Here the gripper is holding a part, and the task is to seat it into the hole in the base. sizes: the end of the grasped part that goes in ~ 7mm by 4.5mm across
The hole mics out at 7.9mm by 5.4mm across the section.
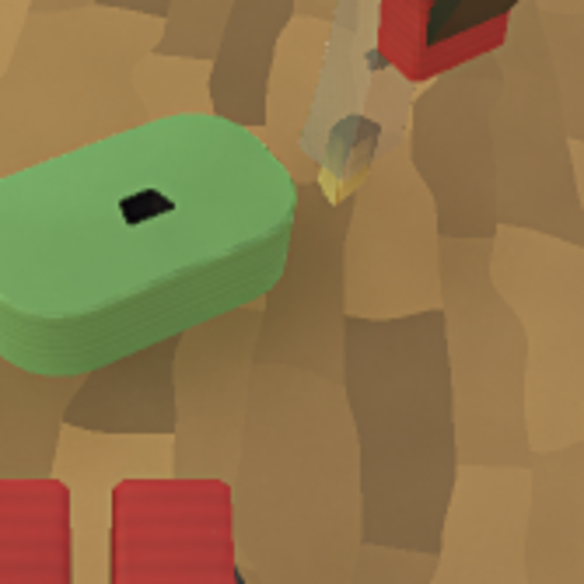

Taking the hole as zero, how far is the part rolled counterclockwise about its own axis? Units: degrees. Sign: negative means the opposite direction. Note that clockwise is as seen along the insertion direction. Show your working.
Across its tip, its midline runs from x=330, y=189 to x=343, y=199
Matched to the hole, that would run from x=331, y=188 to x=341, y=200
So it's rolled about 13° counterclockwise
Answer: 13
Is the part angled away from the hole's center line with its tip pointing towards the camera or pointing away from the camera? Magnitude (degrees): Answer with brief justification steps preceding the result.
If it were straight, the part would be seen about 46° from end-on
It's seen about 46° from end-on
Its top leans 46 - 46 = 0°
Answer: 0 deg
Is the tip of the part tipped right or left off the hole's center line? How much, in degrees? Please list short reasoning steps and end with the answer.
Tip at x=336, y=194
20 mm back along its center line: x=365, y=90
If it were straight, that would be at x=358, y=88
The difference has a component of 6.8 px right
At about 7.62 px/mm, that's 6.8 / 7.62 = 0.9 mm
Its top leans asin(0.9 / 20) = 3° that way, so its tip points left
Answer: left, 3 deg
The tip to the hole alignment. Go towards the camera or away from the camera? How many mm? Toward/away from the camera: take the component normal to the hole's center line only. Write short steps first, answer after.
Tip at x=336, y=194, hole at x=144, y=205
Gap along the axis ≈ 2.2 mm
Pushed straight in, it lands at x=334, y=205
Its miss has a component of 26.3 px away from the camera
Scale that way ≈ 4.98 px/mm
Offset = 26.3 / 4.98 = 5.3 mm
Answer: towards, 5.3 mm
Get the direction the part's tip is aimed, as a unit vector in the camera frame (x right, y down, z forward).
[-0.04, 0.50, 0.86]
